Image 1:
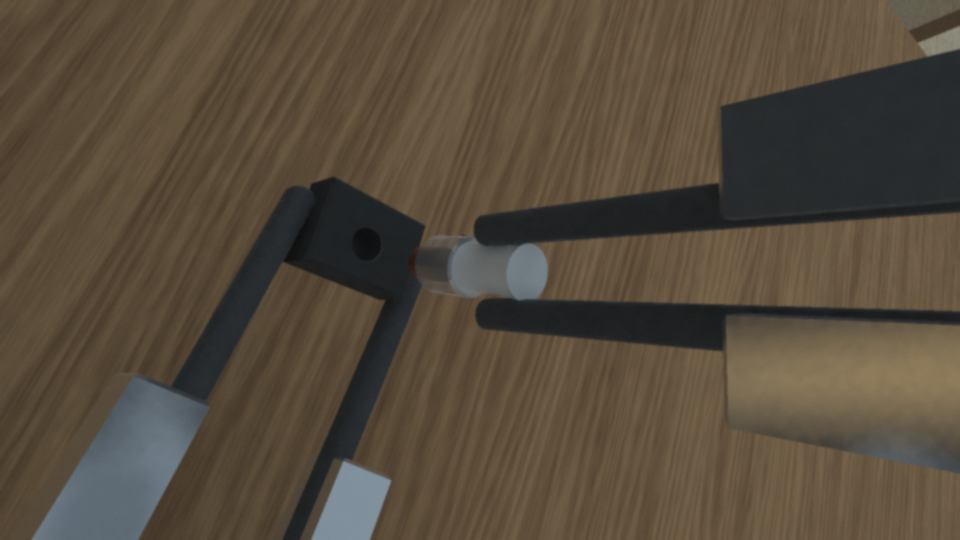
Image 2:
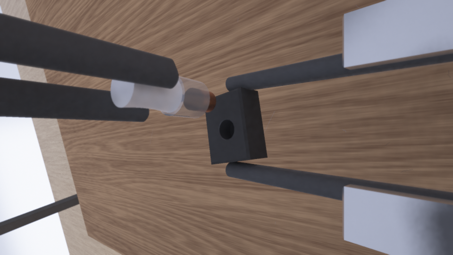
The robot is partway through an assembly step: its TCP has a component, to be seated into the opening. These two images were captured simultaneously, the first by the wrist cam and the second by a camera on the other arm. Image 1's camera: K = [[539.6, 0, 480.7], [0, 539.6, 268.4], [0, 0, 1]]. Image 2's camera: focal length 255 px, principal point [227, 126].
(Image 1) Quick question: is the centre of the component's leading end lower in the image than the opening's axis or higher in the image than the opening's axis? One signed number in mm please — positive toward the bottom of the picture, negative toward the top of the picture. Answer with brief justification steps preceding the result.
Tip at [421, 262], opening at [367, 244]
Gap along the axis ≈ 11.8 mm
Pushed straight in, it lands at [399, 263]
Its miss has a component of 21.7 px toward the bottom of the picture
Scale that way ≈ 3.2 px/mm
Offset = 21.7 / 3.2 = 6.8 mm
Answer: 6.8
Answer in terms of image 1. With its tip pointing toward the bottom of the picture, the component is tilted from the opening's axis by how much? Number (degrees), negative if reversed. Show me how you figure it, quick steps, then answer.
Tip at [421, 262]
30 mm back along its center line: [487, 268]
If it were straight, that would be at [489, 259]
The difference has a component of 9.3 px toward the bottom of the picture
At about 3.8 px/mm, that's 9.3 / 3.8 = 2.4 mm
Its back end leans asin(2.4 / 30) = 5° that way, so its tip points toward the top of the picture
Answer: -5
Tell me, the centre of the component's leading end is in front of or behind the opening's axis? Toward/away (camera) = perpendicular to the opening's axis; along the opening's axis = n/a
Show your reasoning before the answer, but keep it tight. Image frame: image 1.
Image 1: tip at [421, 262], opening at [367, 244]
Image 2: tip at [208, 102], opening at [226, 129]
Let g be the gap along the axis, d the offset away from image 1's camera, and s the offset downward in image 1
s ≈ 6.8 mm
In image 1 it looks 15.4 mm out along the axis: 0.52 g + 0.86 d - 0.03 s = 15.4
In image 2 it looks -13.0 mm across the axis (down is positive): -0.81 d - 0.59 s = -13.0
Solving: g = 11.7 mm, d = 11.1 mm
Answer: Behind
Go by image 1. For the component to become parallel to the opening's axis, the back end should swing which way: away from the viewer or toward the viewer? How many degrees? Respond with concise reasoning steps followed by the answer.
Tip at [421, 262]
30 mm back along its center line: [487, 268]
If it were straight, that would be at [489, 259]
The difference has a component of 2.9 px toward the viewer
At about 2.76 px/mm, that's 2.9 / 2.76 = 1.1 mm
Its back end leans asin(1.1 / 30) = 2° that way, so its tip points away from the viewer
Answer: Away, 2 deg
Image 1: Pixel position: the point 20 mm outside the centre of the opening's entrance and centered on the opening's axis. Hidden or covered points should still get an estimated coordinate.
[405, 240]
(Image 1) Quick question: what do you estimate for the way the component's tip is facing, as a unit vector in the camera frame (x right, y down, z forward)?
[-0.66, -0.06, 0.75]
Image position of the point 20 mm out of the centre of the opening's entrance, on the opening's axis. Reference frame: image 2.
[196, 129]
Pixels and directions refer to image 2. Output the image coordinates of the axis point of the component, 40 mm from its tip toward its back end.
[134, 88]
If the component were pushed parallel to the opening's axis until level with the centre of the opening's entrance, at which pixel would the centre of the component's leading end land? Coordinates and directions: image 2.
[225, 104]
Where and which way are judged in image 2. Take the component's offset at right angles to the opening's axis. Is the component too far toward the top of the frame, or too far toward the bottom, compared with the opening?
Too far toward the top
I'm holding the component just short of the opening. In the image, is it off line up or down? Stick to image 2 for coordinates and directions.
up
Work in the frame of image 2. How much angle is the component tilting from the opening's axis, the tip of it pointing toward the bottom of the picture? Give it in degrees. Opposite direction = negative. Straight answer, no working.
1
